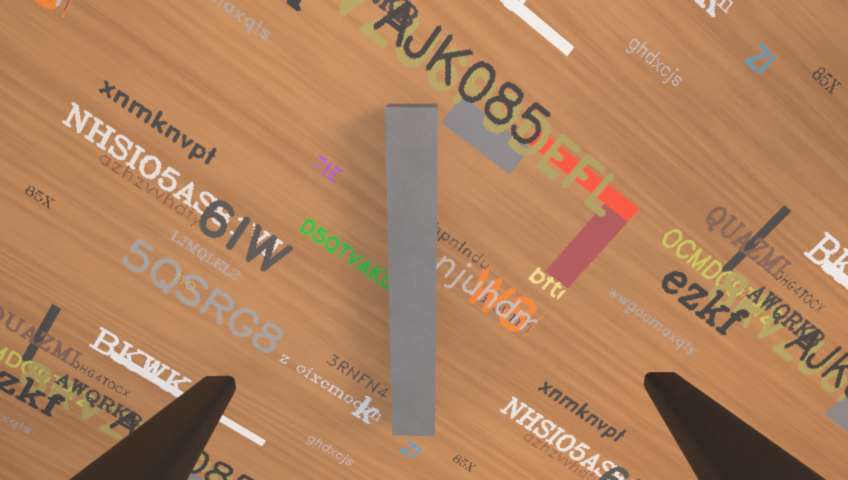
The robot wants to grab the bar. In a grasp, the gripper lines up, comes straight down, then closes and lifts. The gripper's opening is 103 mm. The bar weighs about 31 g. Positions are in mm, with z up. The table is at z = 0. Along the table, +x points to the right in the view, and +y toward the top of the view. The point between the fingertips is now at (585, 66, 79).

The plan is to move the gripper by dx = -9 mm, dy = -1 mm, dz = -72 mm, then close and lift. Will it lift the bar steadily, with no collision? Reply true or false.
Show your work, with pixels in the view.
Open fingertips: (278, 279) and (548, 275)
Their height above the table: 7 mm
Way in: clear.
The fingers overlap it by 9 mm from their tips.
Width at the pads: 17 mm
Once gripped, the pads press on it head-on.
Weight: about 31 g
Center of mass: (413, 280), 1 mm horizontally from the middle of where it's gripped
The pads can hold that.
Answer: true

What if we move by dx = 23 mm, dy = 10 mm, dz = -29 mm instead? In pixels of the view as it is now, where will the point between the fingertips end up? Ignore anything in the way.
(513, 297)

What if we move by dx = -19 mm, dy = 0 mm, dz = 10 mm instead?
(358, 406)

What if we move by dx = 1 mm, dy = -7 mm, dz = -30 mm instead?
(441, 348)

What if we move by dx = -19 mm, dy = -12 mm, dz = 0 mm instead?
(363, 421)

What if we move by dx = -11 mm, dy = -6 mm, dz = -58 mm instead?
(405, 303)

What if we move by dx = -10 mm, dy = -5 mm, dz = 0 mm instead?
(397, 397)

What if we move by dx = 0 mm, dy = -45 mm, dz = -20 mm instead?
(436, 470)
